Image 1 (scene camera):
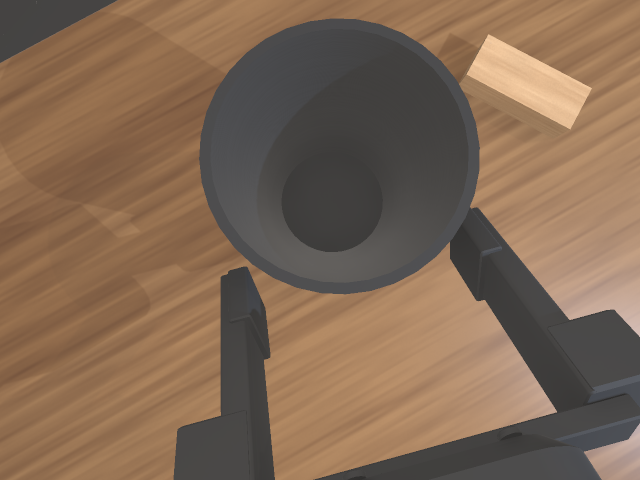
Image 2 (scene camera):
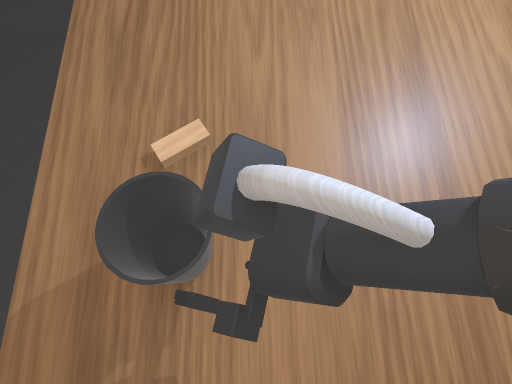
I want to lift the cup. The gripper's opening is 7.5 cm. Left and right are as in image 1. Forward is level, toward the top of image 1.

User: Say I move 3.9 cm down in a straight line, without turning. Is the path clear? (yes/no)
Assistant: yes
